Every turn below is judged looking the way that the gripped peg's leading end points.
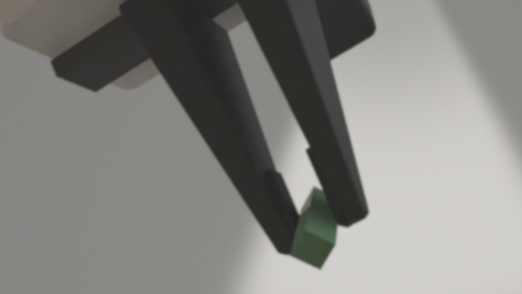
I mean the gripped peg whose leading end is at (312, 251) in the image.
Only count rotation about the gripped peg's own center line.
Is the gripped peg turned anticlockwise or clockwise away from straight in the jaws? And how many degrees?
Clockwise, 32 deg
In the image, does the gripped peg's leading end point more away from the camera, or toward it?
Toward
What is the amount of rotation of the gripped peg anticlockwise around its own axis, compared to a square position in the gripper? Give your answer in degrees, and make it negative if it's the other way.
-32
